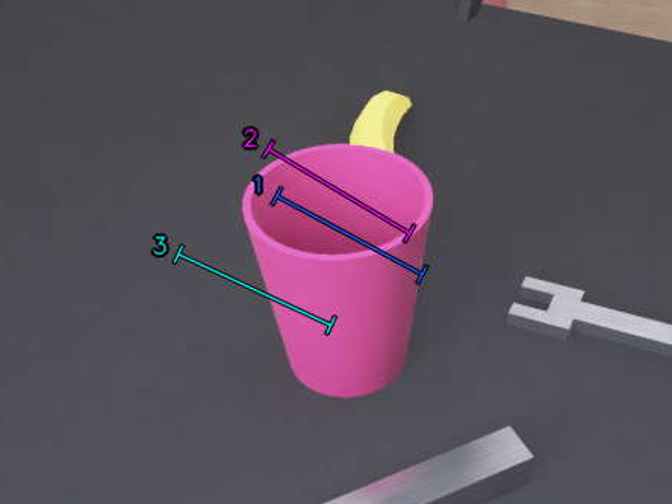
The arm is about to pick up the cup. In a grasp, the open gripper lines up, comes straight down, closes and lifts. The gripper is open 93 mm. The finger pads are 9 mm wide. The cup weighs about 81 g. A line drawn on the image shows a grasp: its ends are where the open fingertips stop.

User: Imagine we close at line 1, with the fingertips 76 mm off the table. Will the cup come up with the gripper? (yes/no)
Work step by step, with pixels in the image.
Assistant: Open fingertips: [276, 196] and [422, 274]
Way in: clear.
The fingers overlap it by 25 mm from their tips.
Width at the pads: 84 mm
Once gripped, the pads press on it head-on.
Weight: about 81 g
Center of mass: [343, 285], 6 mm horizontally from the middle of where it's gripped
The pads can hold that.
Answer: yes
